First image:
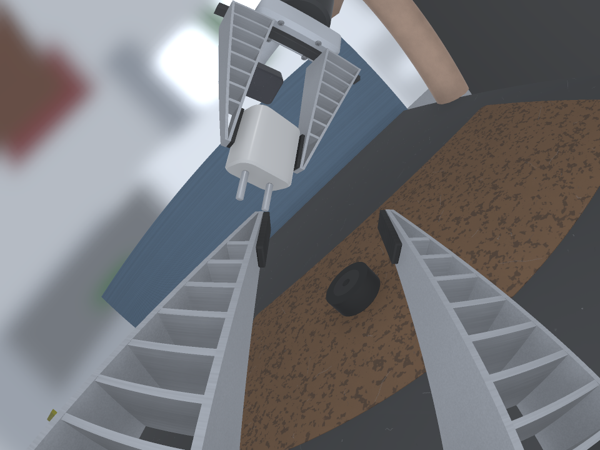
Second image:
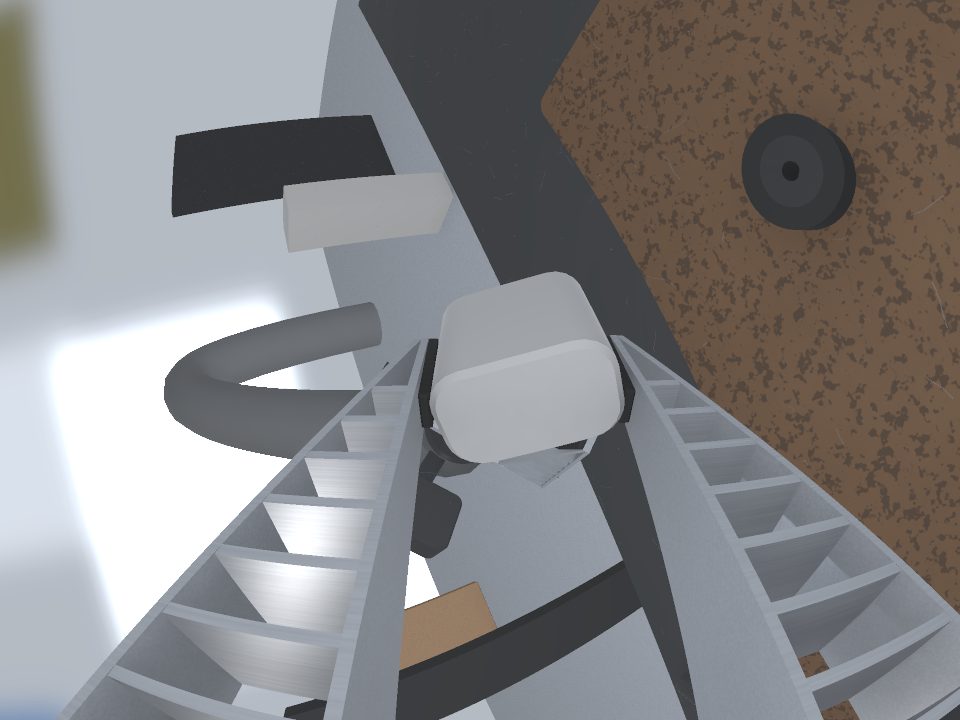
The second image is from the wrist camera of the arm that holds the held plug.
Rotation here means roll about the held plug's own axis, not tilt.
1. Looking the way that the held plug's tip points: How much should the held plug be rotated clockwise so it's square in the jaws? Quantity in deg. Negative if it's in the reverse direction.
16
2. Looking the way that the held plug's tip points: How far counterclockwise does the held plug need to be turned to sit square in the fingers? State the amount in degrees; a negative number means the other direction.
-16
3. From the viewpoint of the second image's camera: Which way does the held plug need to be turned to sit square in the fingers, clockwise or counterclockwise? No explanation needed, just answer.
Clockwise
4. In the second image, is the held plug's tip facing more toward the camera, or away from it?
Away
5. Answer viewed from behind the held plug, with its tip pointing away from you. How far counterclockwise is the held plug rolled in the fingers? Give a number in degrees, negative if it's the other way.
16
